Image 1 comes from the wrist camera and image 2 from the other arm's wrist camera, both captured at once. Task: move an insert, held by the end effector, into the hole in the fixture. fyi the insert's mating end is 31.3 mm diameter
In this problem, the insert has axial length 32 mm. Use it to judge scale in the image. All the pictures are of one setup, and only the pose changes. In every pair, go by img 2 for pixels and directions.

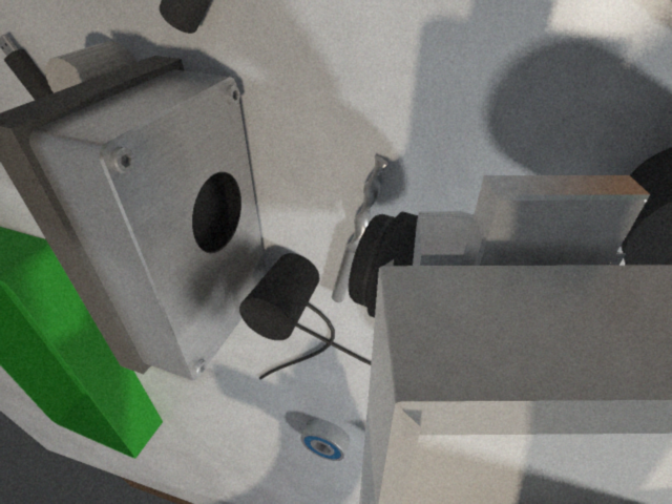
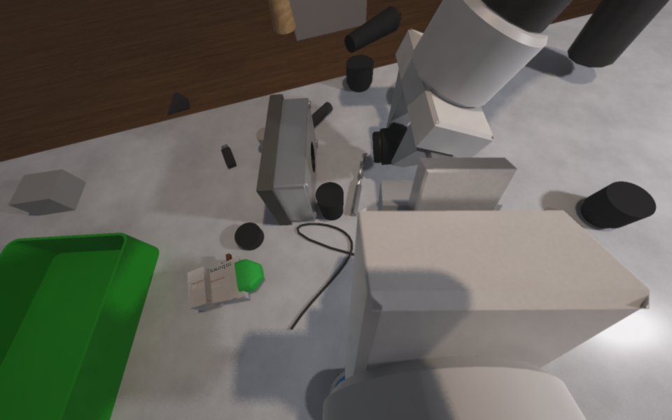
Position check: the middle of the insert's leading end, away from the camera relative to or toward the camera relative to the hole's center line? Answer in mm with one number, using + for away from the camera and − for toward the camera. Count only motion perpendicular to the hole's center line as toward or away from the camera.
-4.5
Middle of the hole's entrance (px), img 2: (313,157)

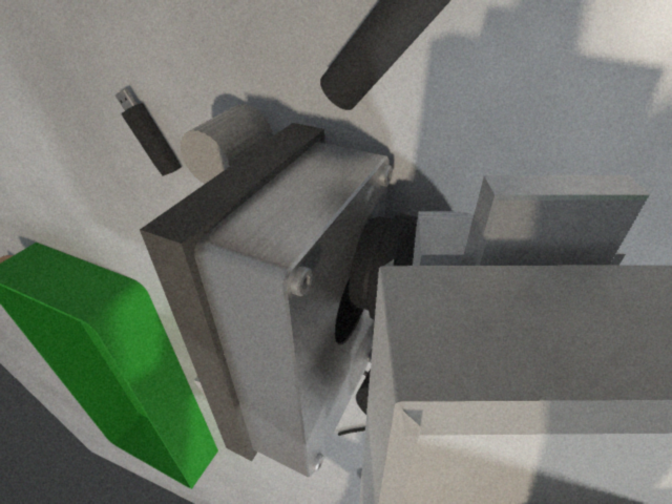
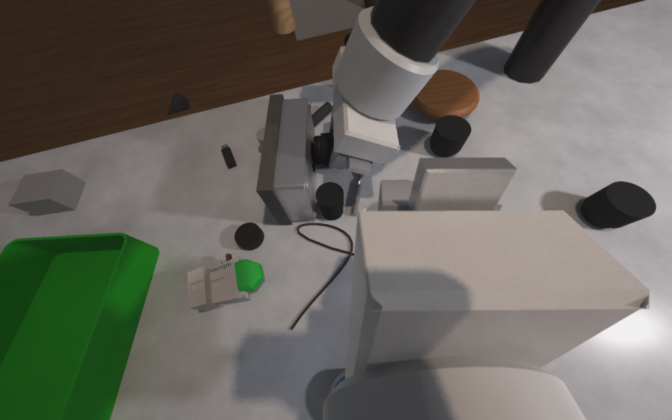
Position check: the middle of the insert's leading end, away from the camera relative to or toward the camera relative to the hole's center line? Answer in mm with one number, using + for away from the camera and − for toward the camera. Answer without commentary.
13.6
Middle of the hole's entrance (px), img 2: (313,157)

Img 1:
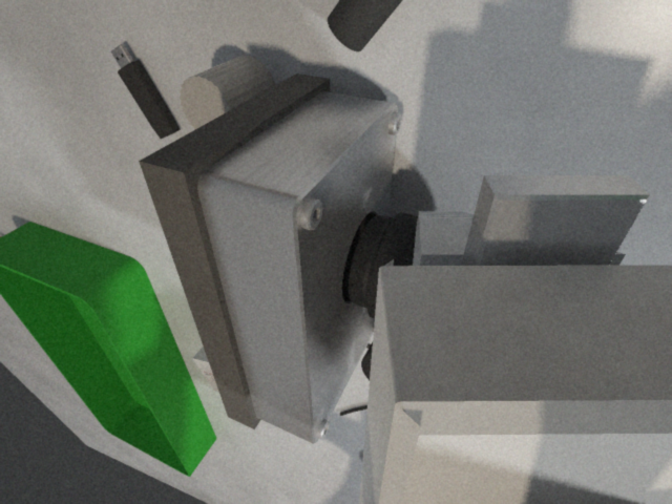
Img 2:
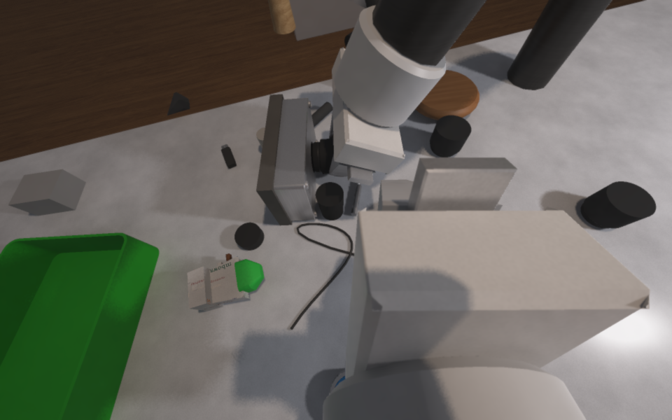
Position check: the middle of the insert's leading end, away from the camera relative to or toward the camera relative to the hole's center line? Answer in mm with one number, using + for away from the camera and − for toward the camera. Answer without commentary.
0.0
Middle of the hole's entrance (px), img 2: (313,157)

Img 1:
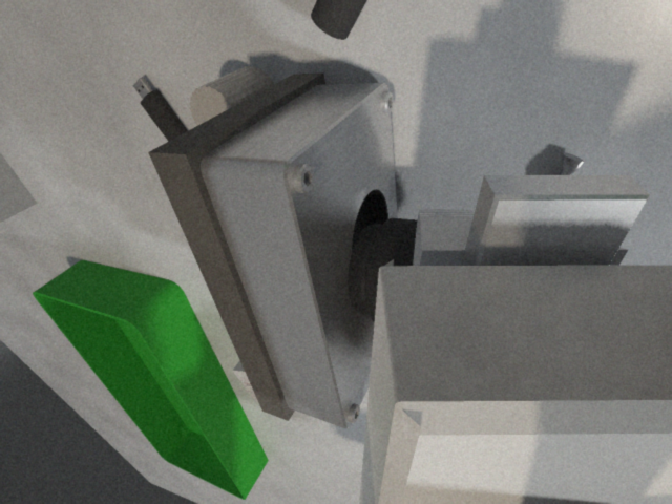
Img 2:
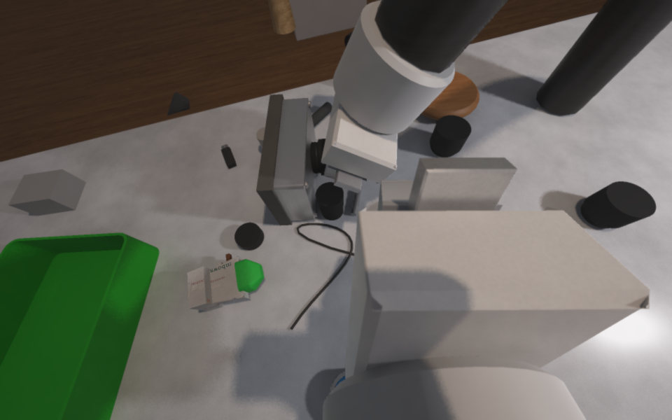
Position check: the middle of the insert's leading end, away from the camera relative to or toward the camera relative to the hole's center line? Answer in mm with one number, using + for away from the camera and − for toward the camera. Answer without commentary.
-11.5
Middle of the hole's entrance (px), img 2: (313,157)
